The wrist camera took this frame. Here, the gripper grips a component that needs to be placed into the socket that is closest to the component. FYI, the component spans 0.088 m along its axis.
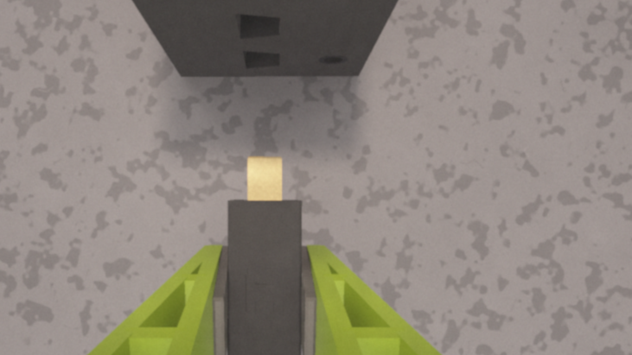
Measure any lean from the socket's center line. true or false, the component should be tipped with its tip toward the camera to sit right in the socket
false
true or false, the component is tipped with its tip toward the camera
true
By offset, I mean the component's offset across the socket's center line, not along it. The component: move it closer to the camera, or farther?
Closer
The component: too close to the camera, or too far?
Too far
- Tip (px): (265,158)
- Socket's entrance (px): (258,26)
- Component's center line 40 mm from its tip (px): (264,338)
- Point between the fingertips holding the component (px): (264,274)
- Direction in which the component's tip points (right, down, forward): [0.00, -1.00, -0.03]
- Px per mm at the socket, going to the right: 4.8
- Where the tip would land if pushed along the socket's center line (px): (265,38)
